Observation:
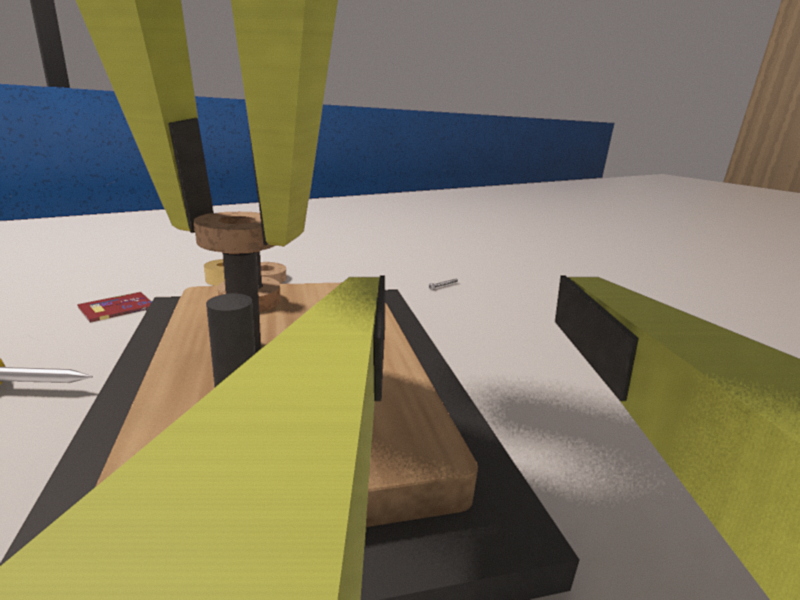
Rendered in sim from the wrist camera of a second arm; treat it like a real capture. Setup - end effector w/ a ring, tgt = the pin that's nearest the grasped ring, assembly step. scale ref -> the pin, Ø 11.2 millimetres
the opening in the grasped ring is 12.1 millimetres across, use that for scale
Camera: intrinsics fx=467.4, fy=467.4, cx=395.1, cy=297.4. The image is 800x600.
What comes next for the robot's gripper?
It's lined up and straight, so slide it straight on.
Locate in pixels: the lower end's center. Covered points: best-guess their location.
(239, 241)
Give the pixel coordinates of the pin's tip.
(239, 251)
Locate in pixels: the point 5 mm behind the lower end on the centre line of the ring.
(238, 227)
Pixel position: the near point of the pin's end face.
(239, 255)
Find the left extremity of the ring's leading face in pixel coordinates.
(196, 242)
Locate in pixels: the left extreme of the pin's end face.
(222, 251)
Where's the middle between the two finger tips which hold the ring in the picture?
(238, 233)
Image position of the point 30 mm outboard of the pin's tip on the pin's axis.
(233, 160)
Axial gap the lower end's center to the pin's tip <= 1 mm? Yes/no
no
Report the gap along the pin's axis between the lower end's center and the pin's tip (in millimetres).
3.2
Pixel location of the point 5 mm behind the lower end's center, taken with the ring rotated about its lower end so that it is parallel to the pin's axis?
(238, 227)
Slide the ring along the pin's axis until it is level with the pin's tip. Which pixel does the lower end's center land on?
(239, 250)
